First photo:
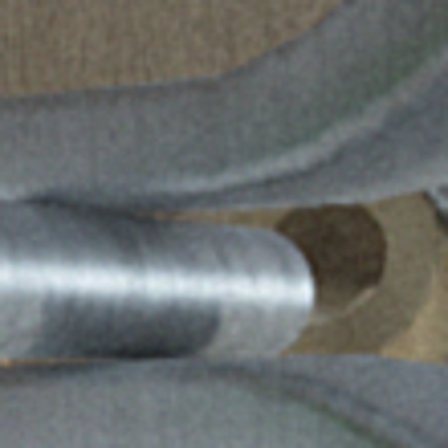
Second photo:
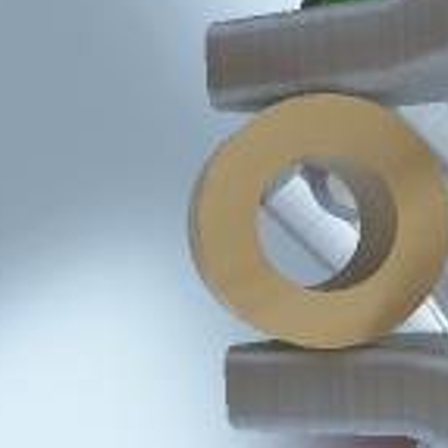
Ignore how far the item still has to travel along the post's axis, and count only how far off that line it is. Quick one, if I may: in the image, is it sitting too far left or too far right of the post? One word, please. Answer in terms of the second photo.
left

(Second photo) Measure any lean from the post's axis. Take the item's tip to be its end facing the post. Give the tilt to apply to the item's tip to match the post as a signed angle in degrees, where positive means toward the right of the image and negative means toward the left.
+8°

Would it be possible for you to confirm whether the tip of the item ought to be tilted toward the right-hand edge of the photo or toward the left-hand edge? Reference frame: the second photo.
It ought to be tilted toward the right-hand edge.

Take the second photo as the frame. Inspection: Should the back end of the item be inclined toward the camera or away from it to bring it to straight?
The back end should be inclined 19° away from the camera.
